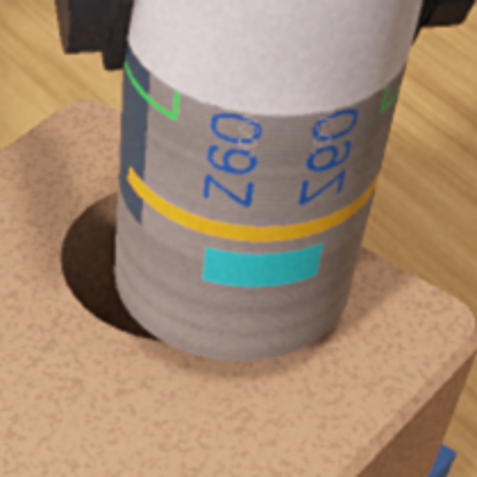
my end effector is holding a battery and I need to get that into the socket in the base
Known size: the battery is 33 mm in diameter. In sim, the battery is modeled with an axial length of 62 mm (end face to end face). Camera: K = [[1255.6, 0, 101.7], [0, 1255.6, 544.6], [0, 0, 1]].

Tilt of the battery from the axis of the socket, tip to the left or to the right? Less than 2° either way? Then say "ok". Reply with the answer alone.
ok

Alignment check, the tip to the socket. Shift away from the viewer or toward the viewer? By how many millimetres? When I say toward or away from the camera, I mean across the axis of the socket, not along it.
away, 6.7 mm

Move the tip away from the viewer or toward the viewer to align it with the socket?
away
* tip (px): (232, 276)
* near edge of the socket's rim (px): (163, 341)
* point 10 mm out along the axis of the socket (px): (179, 205)
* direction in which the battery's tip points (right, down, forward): [-0.02, 0.56, 0.83]
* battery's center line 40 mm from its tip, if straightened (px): (269, 17)
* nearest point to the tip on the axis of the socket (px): (176, 237)
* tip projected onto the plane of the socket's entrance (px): (229, 296)
